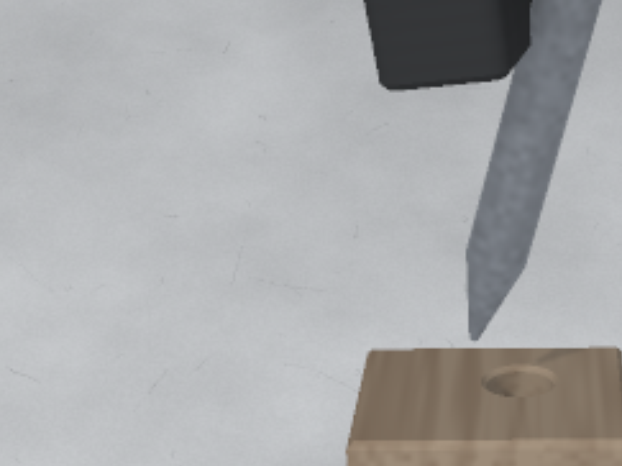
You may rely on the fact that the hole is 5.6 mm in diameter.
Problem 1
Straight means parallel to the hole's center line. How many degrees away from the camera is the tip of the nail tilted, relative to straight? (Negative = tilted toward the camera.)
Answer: 3°

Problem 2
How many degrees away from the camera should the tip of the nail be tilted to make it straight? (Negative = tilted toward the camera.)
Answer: -3°

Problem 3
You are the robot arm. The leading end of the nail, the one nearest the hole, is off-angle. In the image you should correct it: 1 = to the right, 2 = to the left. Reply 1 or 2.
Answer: 1

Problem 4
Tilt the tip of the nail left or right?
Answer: Right

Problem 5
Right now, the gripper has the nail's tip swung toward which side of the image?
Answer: Left

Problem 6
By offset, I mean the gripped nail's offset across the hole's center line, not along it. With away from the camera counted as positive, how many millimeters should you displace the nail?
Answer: 3.3 mm

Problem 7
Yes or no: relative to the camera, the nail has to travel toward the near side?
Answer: No

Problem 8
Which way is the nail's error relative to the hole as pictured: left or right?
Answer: Left
